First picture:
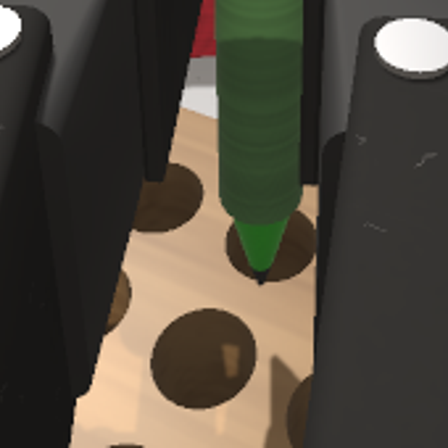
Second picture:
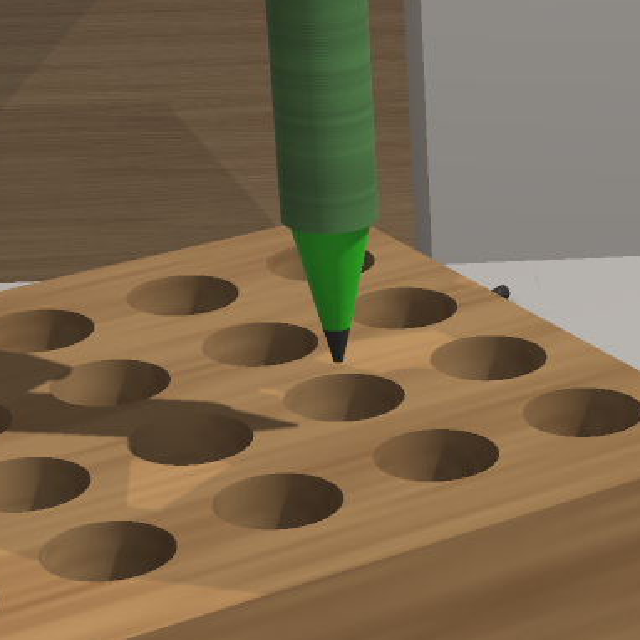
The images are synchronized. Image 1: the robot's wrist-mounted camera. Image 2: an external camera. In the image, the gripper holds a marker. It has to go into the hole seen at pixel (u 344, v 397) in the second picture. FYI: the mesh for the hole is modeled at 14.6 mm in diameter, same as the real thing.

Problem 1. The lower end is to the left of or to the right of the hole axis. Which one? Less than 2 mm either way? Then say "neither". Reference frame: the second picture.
neither
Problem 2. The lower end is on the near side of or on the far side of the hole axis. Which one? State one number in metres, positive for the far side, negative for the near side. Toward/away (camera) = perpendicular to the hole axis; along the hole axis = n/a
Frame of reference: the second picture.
-0.009
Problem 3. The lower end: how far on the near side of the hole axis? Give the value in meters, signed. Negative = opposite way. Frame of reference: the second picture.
0.009
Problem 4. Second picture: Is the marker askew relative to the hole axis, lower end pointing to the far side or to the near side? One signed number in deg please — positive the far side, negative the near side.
0
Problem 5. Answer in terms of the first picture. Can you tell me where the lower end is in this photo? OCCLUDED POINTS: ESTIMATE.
(260, 282)
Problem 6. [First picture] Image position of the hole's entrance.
(204, 356)
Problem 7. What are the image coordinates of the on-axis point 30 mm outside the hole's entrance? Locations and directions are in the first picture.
(198, 200)
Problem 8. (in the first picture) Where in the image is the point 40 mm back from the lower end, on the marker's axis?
(261, 57)
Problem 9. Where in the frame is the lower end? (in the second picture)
(338, 361)
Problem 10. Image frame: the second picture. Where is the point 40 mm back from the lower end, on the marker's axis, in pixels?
(317, 23)
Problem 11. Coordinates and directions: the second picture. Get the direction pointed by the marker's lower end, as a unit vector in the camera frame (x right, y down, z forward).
[-0.01, 0.88, 0.47]
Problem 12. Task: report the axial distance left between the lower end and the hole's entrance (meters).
0.009 m
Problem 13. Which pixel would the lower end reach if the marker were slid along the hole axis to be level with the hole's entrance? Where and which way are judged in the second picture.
(342, 427)
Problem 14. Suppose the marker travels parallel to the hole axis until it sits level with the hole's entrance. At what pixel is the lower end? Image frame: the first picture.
(260, 322)
